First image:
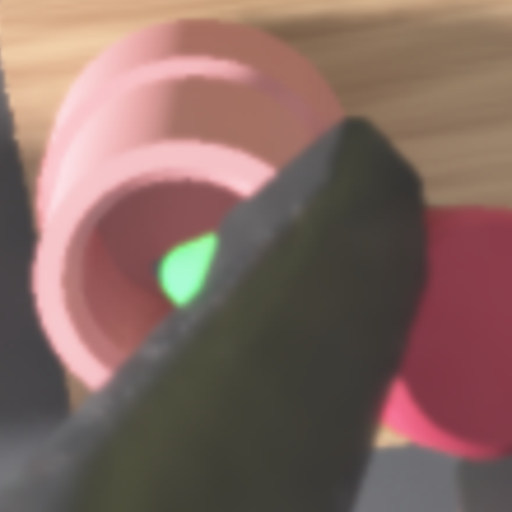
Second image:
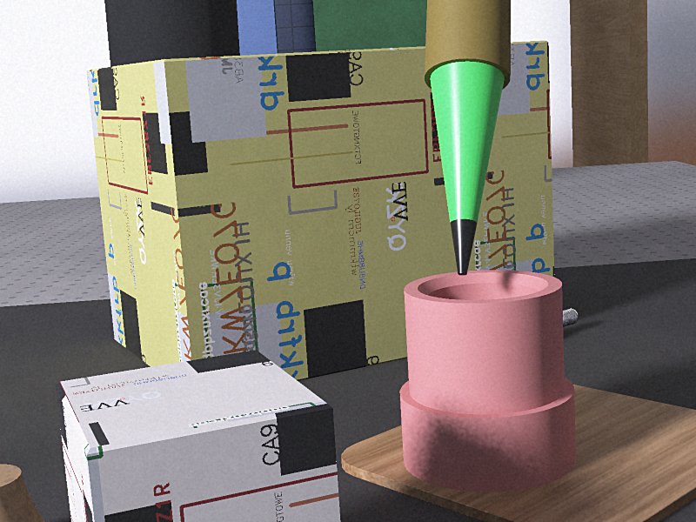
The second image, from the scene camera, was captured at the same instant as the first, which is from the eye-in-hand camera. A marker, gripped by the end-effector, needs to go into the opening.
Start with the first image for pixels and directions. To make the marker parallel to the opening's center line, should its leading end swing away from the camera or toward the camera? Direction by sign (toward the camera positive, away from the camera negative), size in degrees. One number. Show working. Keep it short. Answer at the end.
Leading end at (158, 267)
50 mm back along its center line: (325, 300)
If it were straight, that would be at (122, 486)
The difference has a component of 185.3 px toward the camera
At about 10.36 px/mm, that's 185.3 / 10.36 = 17.9 mm
Its back end leans asin(17.9 / 50) = 21° that way, so its leading end points away from the camera
So: +21
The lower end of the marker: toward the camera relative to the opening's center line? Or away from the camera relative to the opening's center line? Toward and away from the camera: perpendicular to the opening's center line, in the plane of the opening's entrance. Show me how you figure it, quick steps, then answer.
The first image: leading end at (158, 267), opening at (186, 284)
The second image: leading end at (462, 274), opening at (482, 285)
Let g be the gap along the axis, d the offset away from the first image's camera, and s the offset to the right in the first image
s ≈ -3.1 mm
In the first image it looks -1.4 mm out along the axis: 0.39 g + 0.92 d + 0.01 s = -1.4
In the second image it looks 2.4 mm out along the axis: 0.98 g - 0.18 d + 0.12 s = 2.4
Solving: g = 2.4 mm, d = -2.5 mm
So: toward
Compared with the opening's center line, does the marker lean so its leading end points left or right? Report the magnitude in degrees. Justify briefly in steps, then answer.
Leading end at (158, 267)
50 mm back along its center line: (325, 300)
If it were straight, that would be at (122, 486)
The difference has a component of 172.1 px right
At about 11.47 px/mm, that's 172.1 / 11.47 = 15.0 mm
Its back end leans asin(15.0 / 50) = 17° that way, so its leading end points left
So: left, 17°
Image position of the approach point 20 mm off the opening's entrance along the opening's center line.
(175, 362)
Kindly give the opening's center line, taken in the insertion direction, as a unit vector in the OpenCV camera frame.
[0.00, -0.40, 0.91]
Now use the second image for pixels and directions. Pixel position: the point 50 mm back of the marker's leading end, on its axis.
(467, 56)
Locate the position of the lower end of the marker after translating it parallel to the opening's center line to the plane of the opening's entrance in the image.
(462, 285)
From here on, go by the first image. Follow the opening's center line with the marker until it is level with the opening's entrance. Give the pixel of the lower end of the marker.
(160, 258)
